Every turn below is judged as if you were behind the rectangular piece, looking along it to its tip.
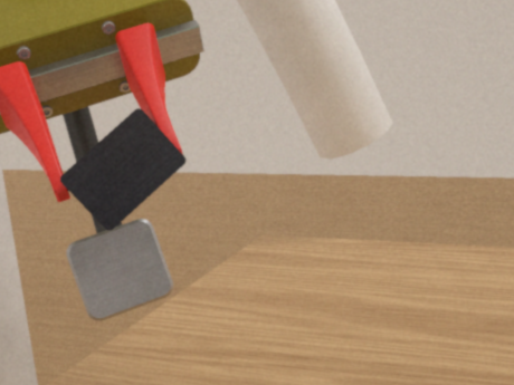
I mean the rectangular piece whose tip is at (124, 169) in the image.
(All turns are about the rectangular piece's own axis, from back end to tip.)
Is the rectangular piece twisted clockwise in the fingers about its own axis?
yes
